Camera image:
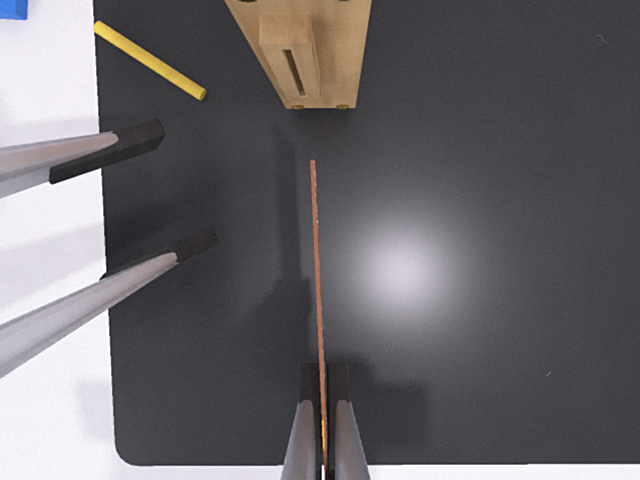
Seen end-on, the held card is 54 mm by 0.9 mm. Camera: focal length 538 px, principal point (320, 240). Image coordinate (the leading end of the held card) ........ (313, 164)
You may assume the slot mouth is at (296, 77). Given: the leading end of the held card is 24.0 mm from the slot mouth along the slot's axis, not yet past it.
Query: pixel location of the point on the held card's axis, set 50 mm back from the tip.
(321, 335)
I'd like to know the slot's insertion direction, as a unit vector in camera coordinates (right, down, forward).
[0.00, -1.00, -0.07]
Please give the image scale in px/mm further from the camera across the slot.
0.8
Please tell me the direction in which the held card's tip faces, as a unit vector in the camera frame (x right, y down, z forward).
[-0.04, -0.99, -0.09]
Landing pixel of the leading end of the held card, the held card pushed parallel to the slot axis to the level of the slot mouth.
(313, 79)
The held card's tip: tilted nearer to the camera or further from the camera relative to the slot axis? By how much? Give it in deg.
Nearer, 1 degree
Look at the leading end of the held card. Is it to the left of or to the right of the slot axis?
Right
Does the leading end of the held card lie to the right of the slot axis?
Yes
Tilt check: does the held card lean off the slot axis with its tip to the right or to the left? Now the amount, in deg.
Left, 3 degrees
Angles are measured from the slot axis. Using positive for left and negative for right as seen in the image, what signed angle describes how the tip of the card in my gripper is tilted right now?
3°
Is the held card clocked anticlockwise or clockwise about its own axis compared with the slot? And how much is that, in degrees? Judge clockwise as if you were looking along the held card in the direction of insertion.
Clockwise, 2 degrees
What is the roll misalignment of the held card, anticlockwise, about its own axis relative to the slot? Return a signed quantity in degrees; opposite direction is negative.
-2
